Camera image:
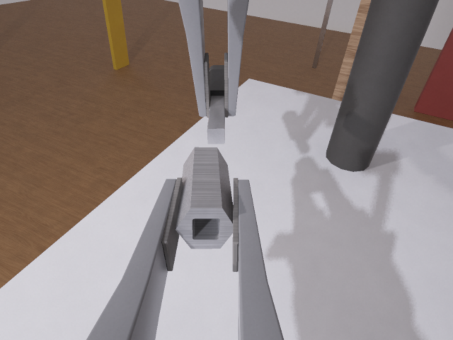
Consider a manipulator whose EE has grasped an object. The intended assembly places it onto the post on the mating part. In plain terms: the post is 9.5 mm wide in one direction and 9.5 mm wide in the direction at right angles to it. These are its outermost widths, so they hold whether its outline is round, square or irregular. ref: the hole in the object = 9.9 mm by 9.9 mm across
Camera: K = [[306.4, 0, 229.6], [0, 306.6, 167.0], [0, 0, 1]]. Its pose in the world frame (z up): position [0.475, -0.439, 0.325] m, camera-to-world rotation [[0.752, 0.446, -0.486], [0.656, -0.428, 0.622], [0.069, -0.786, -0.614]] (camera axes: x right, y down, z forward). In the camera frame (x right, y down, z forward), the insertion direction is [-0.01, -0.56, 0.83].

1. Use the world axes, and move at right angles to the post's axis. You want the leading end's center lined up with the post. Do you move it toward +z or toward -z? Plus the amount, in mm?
+z, 5 mm
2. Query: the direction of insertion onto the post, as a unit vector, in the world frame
[-0.66, 0.75, -0.06]
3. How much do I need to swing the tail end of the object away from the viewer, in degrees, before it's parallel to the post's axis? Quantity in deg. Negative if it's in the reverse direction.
5
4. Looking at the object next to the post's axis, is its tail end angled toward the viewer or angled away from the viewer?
Toward
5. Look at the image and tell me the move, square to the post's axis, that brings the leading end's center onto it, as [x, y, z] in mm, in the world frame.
[3.1, 3.2, 5.1]
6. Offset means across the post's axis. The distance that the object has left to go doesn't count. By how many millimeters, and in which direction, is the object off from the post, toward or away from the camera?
5 mm away from the camera
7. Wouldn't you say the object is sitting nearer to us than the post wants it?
No
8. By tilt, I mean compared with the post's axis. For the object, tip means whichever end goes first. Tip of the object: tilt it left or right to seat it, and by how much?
Right by 3°
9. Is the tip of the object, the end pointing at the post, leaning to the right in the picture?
No
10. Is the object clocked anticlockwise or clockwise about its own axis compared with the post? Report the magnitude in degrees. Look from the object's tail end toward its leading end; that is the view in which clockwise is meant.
Clockwise, 3 degrees
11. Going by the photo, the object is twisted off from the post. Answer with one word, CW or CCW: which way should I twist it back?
CCW
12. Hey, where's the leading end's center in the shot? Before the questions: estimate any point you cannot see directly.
(205, 164)
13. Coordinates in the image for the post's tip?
(216, 136)
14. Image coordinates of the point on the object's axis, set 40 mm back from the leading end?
(206, 214)
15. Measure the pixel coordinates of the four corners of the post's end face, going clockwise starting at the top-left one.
(207, 128), (224, 128), (224, 144), (207, 144)
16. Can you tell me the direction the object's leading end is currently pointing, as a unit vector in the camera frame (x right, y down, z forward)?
[-0.07, -0.49, 0.87]
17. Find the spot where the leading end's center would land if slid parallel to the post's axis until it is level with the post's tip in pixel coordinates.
(207, 144)
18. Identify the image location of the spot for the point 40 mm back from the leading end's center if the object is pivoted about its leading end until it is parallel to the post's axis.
(200, 220)
